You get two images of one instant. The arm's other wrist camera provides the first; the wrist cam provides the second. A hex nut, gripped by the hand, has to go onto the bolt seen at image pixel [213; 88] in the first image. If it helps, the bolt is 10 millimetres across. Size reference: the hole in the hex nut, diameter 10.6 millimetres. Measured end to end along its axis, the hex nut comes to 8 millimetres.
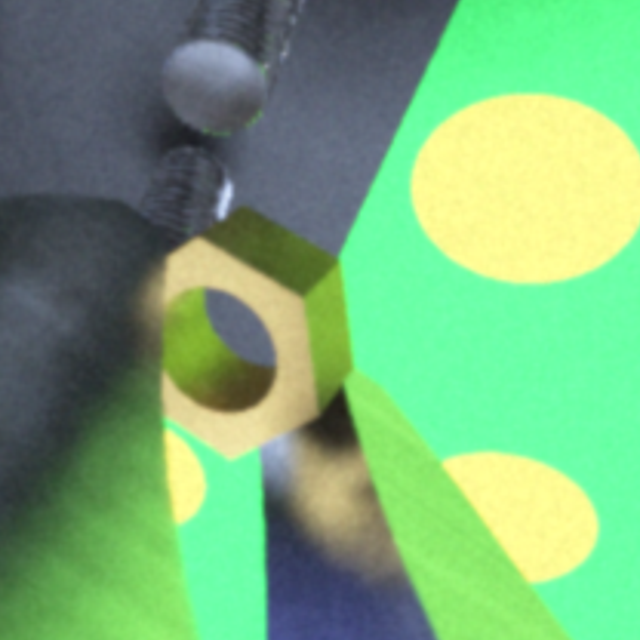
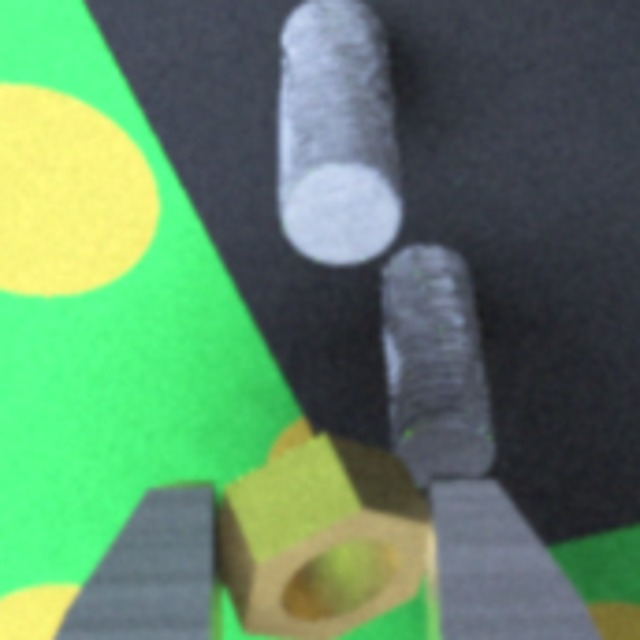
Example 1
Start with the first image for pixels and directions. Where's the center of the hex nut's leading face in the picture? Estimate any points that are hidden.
(259, 307)

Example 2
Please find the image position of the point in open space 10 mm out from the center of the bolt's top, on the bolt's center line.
(186, 149)

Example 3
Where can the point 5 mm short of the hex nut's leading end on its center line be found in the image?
(234, 332)

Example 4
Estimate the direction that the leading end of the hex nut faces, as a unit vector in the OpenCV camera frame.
[0.44, -0.22, 0.87]

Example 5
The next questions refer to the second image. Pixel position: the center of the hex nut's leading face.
(305, 504)

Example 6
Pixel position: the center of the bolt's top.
(444, 458)

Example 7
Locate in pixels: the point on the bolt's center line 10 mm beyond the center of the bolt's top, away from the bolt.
(453, 538)

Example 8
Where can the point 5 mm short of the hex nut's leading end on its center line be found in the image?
(326, 549)

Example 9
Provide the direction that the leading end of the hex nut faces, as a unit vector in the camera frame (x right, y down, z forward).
[-0.39, -0.73, 0.56]

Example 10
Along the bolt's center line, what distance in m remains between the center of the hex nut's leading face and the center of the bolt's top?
0.0118 m

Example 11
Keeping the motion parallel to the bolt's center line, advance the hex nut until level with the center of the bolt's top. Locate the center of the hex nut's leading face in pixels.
(304, 407)

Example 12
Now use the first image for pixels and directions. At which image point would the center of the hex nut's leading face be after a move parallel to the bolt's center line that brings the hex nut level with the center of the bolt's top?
(283, 224)

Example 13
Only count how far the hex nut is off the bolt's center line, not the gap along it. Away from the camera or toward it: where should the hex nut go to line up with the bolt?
Toward it

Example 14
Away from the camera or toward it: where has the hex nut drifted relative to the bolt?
Away from it

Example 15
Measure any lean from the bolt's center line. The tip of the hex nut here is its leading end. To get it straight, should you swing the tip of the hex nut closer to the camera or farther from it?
closer

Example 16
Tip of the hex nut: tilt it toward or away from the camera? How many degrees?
Toward, 10.1°

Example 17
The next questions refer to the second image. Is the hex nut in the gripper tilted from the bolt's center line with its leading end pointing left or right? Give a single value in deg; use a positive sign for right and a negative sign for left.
-19.5

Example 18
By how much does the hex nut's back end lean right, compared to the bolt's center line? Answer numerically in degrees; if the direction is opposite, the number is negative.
19.5
